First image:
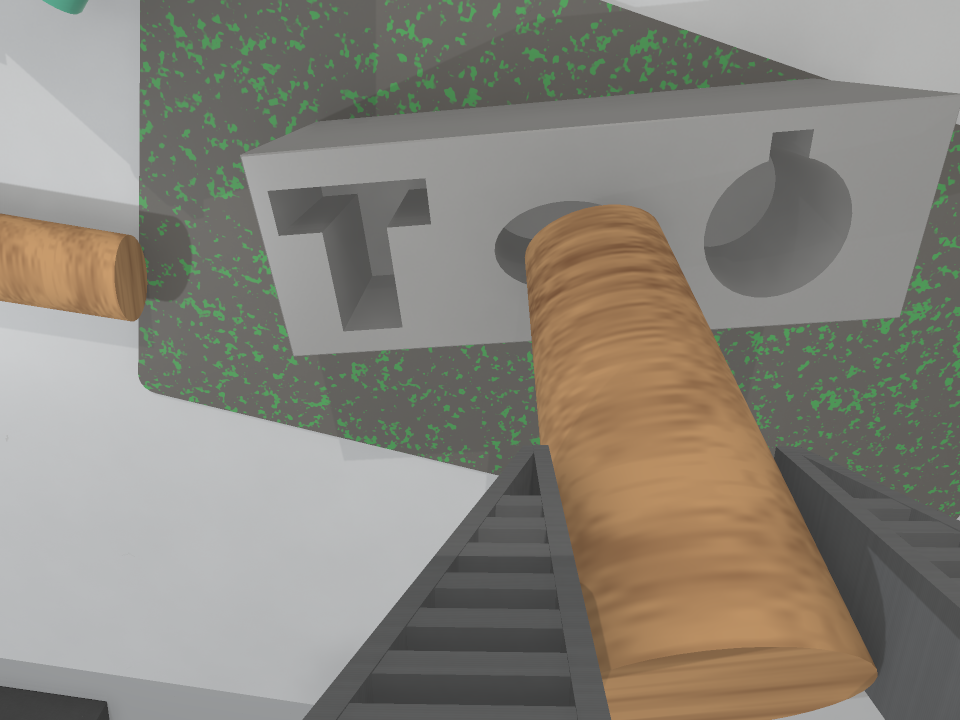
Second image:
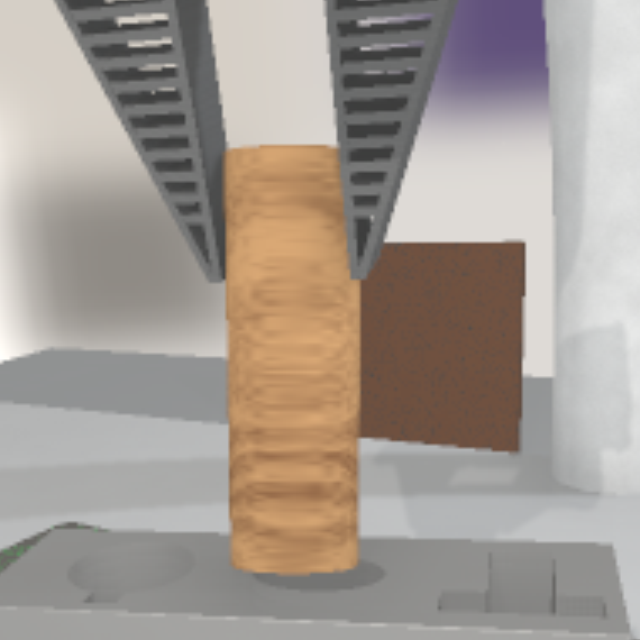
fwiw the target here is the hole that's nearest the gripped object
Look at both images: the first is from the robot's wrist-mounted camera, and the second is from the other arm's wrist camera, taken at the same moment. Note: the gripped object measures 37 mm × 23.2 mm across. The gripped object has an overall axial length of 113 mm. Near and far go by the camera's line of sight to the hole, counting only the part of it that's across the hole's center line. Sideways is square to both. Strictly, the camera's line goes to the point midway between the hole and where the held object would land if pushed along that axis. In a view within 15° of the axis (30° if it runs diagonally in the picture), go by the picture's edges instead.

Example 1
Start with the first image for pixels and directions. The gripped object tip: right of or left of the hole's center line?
Right

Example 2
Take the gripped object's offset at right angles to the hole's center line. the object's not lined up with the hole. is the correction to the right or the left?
to the left

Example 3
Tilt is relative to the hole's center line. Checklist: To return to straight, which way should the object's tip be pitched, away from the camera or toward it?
The tip should be pitched 10° away from the camera.

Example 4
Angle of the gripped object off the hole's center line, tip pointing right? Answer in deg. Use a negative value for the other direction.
+5

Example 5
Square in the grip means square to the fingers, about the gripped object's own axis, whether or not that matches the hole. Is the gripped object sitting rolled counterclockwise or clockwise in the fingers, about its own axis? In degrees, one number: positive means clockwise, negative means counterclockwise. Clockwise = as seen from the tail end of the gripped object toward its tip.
-16

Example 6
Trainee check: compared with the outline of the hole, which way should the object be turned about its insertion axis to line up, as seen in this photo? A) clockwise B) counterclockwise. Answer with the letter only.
A
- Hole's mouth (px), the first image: [564, 246]
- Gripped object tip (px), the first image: [591, 246]
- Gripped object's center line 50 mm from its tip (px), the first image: [623, 364]
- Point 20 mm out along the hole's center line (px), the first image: [573, 271]
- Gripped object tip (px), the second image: [294, 564]
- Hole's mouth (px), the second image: [318, 572]
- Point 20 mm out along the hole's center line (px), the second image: [315, 507]
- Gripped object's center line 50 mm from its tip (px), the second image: [293, 390]
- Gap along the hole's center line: 2.4 mm
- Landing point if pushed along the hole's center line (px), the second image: [294, 572]
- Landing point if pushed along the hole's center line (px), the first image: [590, 244]

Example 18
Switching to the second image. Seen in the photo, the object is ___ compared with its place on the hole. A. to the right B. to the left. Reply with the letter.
B

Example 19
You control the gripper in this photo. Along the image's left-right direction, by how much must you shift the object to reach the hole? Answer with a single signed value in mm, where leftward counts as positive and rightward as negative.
-6.9 mm
